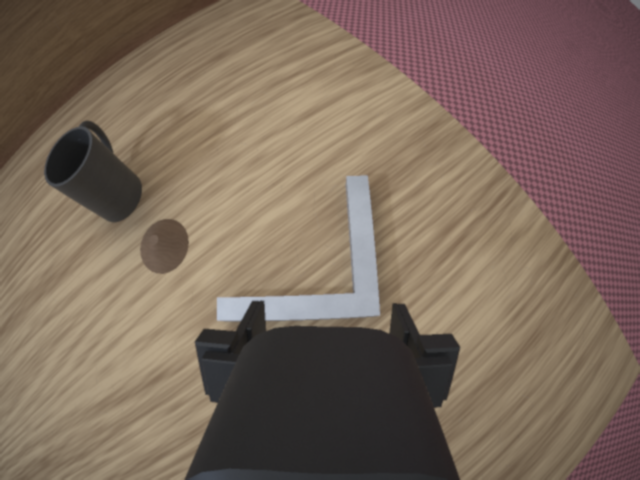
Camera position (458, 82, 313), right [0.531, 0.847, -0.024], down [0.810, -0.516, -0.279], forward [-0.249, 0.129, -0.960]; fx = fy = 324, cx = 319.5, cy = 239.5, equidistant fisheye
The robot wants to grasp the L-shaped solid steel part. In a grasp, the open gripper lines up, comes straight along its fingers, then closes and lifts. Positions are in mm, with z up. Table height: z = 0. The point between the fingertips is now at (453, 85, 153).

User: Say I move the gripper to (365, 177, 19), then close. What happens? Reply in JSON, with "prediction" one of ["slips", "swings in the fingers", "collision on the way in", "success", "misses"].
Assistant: {"prediction": "swings in the fingers"}

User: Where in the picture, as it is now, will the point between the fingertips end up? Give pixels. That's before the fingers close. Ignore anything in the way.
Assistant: (358, 197)

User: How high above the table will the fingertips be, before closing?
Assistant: 19 mm
